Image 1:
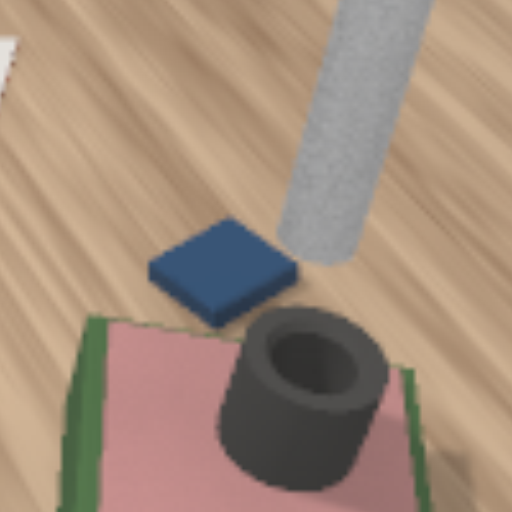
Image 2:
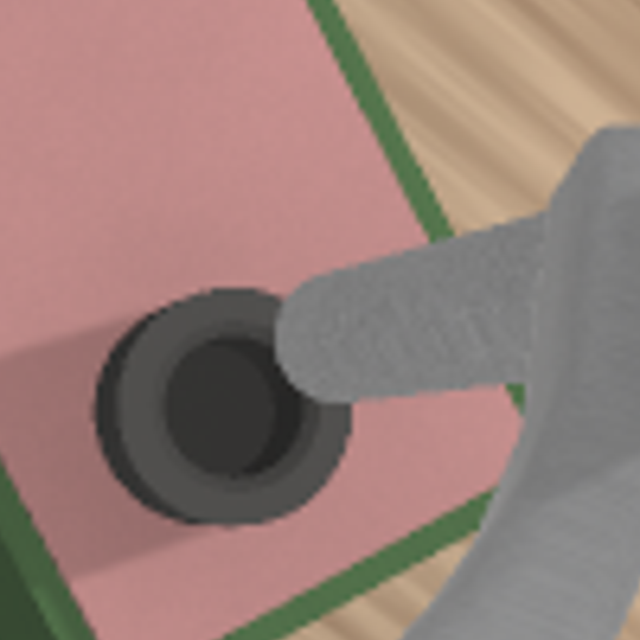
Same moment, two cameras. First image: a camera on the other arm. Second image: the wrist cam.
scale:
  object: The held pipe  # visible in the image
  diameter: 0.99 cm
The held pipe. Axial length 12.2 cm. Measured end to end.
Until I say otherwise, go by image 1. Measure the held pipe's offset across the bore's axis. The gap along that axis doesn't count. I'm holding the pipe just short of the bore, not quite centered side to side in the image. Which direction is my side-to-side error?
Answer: Leftward.
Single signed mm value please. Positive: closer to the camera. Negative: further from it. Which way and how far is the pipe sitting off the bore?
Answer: 3.6
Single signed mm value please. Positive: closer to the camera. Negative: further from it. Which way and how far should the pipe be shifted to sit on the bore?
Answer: -3.6
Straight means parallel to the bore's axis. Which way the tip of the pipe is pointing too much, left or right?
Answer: It points too much to the right.
